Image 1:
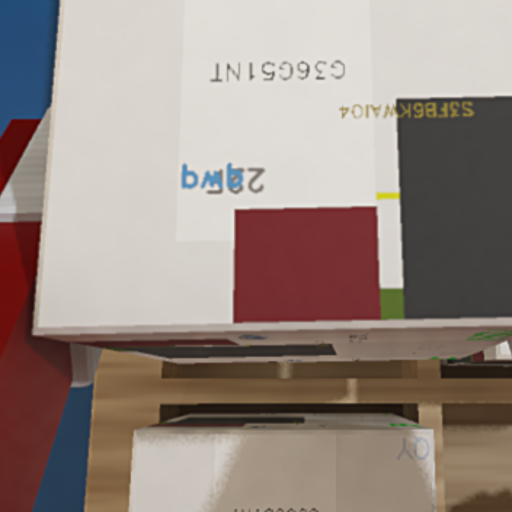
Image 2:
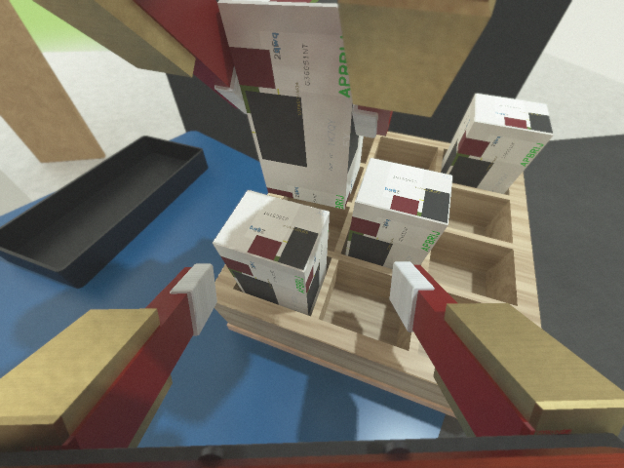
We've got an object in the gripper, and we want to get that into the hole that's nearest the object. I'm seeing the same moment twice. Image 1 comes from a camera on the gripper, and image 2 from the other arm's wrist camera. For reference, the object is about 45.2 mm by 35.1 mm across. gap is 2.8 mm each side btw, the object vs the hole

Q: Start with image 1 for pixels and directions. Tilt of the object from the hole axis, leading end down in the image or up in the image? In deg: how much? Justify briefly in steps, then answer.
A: Leading end at [320, 251]
50 mm back along its center line: [307, 199]
If it were straight, that would be at [325, 205]
The difference has a component of 5.7 px up in the image
At about 8.06 px/mm, that's 5.7 / 8.06 = 0.7 mm
Its rear end leans asin(0.7 / 50) = 1° that way, so its leading end points down in the image
=> 1° down
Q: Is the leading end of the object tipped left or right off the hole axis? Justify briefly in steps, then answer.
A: Leading end at [320, 251]
50 mm back along its center line: [307, 199]
If it were straight, that would be at [325, 205]
The difference has a component of 18.1 px left
At about 8.02 px/mm, that's 18.1 / 8.02 = 2.3 mm
Its rear end leans asin(2.3 / 50) = 3° that way, so its leading end points right
=> Right
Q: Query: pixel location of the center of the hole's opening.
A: [291, 273]
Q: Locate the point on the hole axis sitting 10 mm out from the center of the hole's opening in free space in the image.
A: [290, 268]
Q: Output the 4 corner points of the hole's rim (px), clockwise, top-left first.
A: [172, 174], [412, 175], [417, 378], [161, 378]
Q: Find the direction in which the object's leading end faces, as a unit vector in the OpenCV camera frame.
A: [0.02, 0.36, 0.93]
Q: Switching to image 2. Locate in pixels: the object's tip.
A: [315, 180]
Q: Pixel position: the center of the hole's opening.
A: [308, 218]
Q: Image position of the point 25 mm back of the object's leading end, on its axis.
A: [313, 144]
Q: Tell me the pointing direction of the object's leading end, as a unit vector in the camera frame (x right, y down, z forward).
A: [0.05, 0.58, 0.81]
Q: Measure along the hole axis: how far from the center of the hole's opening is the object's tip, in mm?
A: 40.2 mm
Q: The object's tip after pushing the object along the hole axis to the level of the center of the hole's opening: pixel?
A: [315, 221]
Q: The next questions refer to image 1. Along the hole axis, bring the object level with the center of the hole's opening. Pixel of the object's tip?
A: [317, 274]
